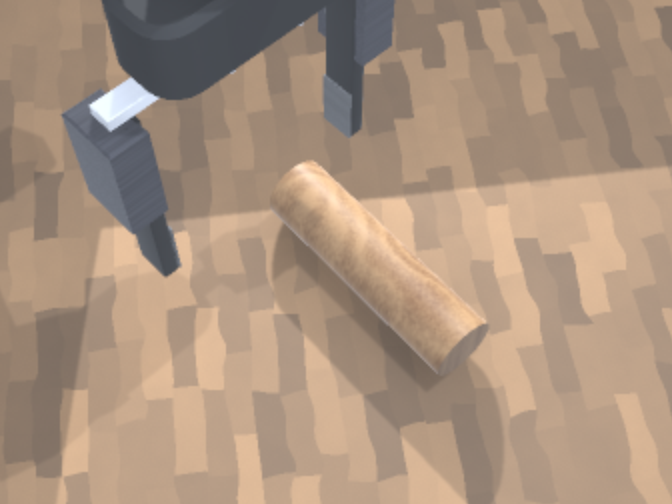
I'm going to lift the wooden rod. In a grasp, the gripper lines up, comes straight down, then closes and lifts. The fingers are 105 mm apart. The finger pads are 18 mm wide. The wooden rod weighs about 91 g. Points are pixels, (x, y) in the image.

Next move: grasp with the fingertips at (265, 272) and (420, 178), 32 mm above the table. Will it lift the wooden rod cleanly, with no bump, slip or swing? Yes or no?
No
